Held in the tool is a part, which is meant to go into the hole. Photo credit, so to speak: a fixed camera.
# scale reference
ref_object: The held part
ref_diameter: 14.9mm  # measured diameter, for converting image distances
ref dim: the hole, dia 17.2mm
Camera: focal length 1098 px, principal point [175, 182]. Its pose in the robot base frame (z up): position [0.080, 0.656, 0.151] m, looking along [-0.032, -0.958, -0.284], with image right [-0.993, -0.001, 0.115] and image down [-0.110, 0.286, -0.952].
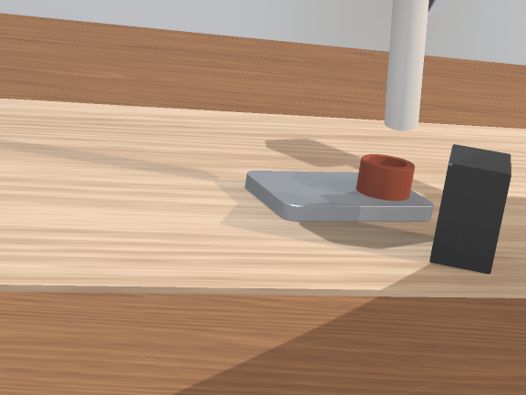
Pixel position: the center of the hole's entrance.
[388, 161]
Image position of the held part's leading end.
[401, 123]
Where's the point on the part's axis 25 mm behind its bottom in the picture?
[405, 71]
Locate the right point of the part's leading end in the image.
[418, 124]
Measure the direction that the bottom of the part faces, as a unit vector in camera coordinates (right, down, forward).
[0.03, 0.88, 0.47]
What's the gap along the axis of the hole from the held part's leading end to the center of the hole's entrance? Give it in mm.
18 mm
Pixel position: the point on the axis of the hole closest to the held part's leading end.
[395, 122]
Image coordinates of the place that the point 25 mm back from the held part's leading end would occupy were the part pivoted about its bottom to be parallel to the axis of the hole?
[411, 68]
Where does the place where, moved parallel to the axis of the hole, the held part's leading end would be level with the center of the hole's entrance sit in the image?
[394, 163]
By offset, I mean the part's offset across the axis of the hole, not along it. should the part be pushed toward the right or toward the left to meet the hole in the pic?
toward the left
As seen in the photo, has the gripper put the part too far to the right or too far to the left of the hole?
It has put it too far to the right.
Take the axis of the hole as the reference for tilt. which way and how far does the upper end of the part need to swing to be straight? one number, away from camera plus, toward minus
+13°
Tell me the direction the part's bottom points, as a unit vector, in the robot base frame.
[-0.14, -0.20, -0.97]
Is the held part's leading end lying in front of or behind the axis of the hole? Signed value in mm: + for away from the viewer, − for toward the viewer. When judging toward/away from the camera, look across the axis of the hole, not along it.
-1
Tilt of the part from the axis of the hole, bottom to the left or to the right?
right
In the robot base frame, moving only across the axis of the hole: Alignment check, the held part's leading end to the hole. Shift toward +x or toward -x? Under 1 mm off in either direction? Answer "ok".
+x
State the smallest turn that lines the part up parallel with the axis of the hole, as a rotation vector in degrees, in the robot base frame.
[11, -8, 0]
